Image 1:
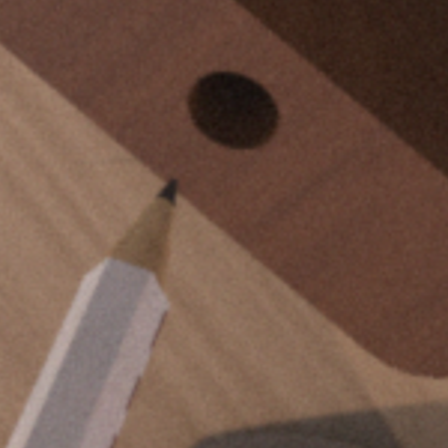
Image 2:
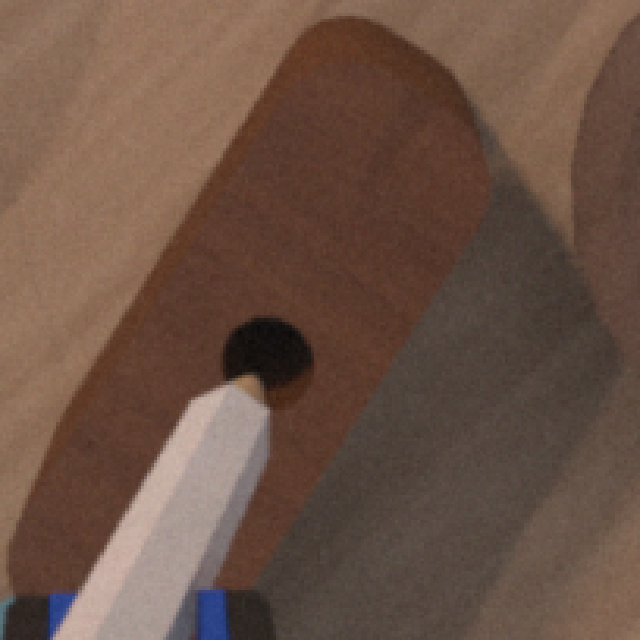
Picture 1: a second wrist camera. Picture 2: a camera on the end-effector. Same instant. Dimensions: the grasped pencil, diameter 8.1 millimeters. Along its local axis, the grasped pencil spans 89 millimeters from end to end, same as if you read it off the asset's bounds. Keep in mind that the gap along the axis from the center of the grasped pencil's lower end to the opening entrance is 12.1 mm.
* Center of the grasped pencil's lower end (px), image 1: (174, 181)
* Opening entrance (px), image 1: (232, 110)
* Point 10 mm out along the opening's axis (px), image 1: (207, 170)
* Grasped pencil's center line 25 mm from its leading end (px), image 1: (87, 384)
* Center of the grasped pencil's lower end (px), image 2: (255, 377)
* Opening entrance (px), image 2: (267, 363)
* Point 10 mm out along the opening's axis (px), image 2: (263, 398)
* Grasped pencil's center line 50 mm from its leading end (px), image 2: (140, 606)
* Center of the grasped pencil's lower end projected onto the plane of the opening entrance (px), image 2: (261, 336)
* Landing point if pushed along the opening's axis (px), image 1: (205, 108)
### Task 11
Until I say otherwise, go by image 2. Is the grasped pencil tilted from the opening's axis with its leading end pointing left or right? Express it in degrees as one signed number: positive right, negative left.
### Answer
7
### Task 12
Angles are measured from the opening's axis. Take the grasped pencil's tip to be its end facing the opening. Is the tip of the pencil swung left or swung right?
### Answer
It's swung right.
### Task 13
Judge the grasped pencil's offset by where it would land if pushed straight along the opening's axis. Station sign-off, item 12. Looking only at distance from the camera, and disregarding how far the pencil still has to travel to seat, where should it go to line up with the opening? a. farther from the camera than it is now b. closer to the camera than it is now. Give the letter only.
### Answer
a
